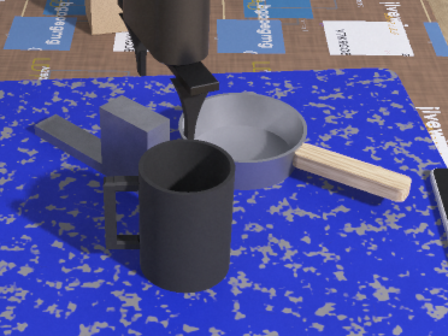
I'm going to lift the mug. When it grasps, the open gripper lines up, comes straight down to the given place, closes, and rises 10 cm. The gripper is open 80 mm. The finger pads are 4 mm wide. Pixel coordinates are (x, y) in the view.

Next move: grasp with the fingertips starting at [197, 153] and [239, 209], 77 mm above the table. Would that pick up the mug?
No
